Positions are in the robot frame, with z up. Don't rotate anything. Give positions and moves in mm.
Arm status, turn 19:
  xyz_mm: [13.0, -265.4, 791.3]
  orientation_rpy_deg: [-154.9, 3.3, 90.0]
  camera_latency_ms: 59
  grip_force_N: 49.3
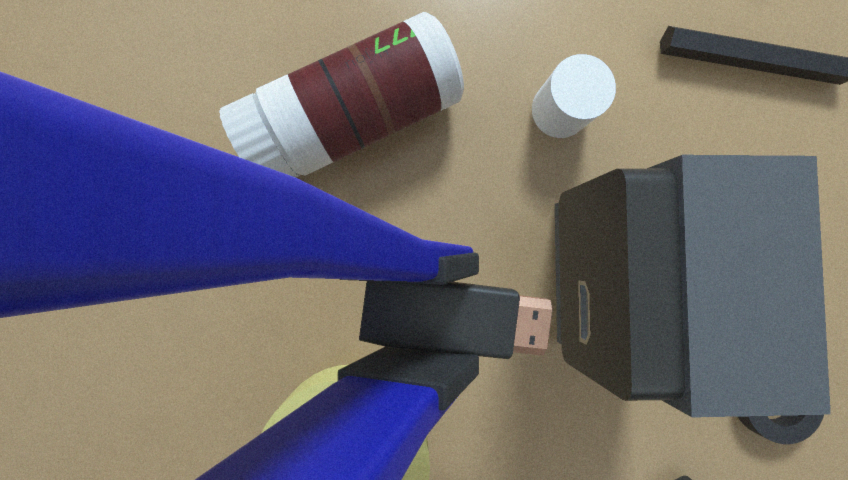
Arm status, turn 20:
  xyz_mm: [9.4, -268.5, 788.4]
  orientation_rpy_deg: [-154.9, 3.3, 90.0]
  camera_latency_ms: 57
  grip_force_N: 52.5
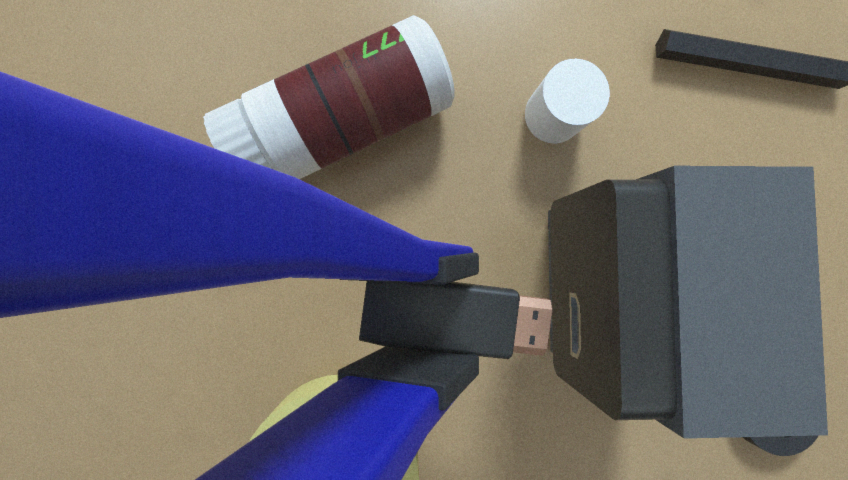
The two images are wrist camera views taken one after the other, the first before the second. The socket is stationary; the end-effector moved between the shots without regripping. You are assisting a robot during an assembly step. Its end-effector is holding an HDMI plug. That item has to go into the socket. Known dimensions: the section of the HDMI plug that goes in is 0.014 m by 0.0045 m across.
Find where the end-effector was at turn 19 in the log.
[13.0, -265.4, 791.3]

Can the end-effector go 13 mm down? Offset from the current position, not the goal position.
[0.0, 0.0, -13.0]
